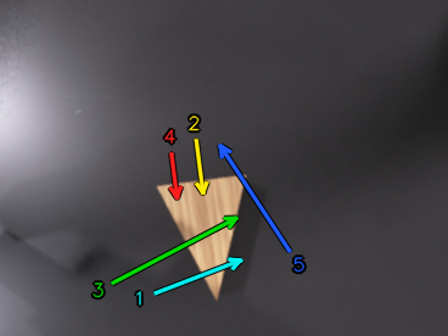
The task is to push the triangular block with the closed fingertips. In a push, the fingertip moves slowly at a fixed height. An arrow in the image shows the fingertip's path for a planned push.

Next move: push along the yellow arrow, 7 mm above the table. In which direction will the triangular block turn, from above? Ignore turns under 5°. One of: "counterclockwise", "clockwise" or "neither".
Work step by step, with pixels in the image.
The push goes from [196, 140] to [203, 193].
In the image, it goes mostly down.
The center of mass is at [207, 221].
The push's line passes through the center of mass.
Pushing down, through the center of mass, slides it with almost no turn.
Answer: neither
